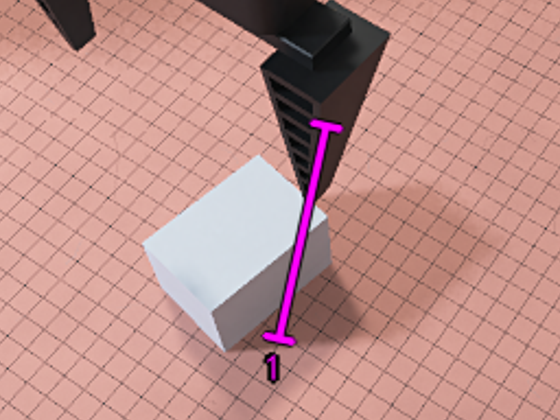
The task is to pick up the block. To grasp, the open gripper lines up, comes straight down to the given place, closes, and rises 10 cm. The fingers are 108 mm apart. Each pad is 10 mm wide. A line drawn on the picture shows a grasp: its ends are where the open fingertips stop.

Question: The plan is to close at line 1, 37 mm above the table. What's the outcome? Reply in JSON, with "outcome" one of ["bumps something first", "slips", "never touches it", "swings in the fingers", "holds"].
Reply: {"outcome": "slips"}
